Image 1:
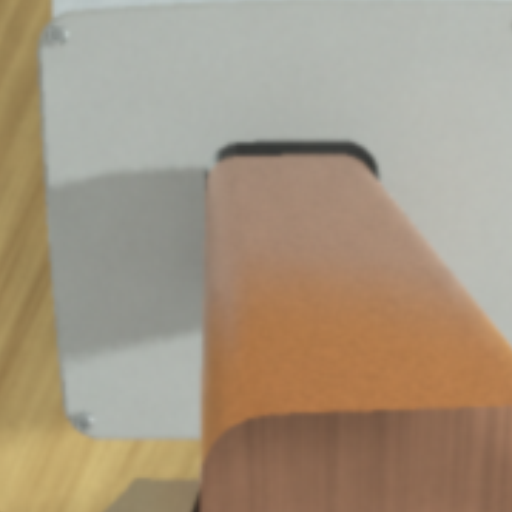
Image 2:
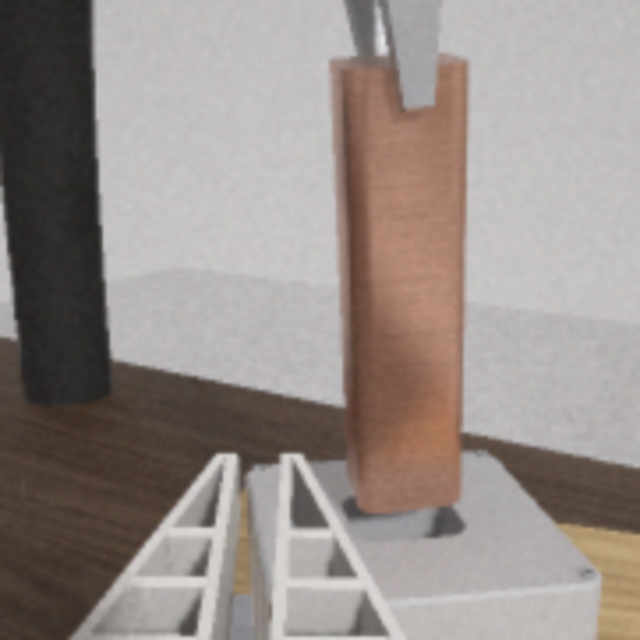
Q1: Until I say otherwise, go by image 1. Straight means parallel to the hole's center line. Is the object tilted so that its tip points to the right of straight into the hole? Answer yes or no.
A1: no
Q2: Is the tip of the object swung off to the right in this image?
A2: No.
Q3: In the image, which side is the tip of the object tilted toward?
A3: Left
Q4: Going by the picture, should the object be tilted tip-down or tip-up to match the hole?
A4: tip-down
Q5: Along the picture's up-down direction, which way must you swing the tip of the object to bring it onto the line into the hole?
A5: Downward
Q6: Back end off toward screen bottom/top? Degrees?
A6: Toward screen bottom, 3.3°
